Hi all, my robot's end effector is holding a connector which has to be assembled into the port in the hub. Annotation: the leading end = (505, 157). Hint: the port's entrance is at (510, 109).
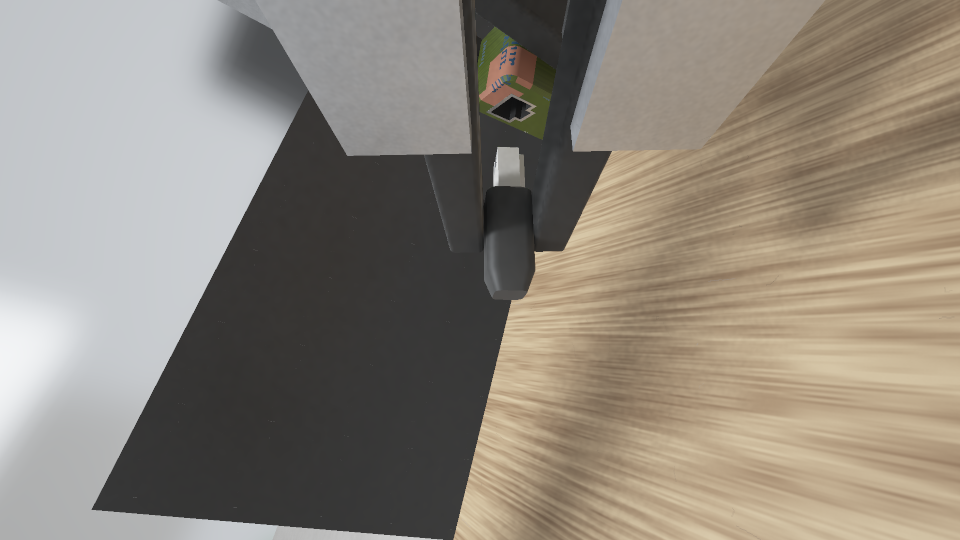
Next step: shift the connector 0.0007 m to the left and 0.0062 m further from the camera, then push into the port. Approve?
Not yet. That move goes the wrong way. Swing the connector's back end 9° to the left and 13° further from the camera, pivoting on its leading end. Turn it 26° clockwise, as seen from its back end. Move the connector 0.0007 m to the left and 0.0062 m nearer to the camera. Then slide it straight in.
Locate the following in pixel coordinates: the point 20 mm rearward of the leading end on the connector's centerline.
(507, 212)
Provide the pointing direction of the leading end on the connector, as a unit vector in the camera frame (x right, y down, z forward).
[0.00, -0.95, 0.32]
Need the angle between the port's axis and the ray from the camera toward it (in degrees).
61
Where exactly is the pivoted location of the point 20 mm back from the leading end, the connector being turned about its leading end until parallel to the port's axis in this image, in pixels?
(496, 217)
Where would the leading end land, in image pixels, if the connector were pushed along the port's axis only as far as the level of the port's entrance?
(511, 119)
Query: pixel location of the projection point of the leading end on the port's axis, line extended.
(504, 149)
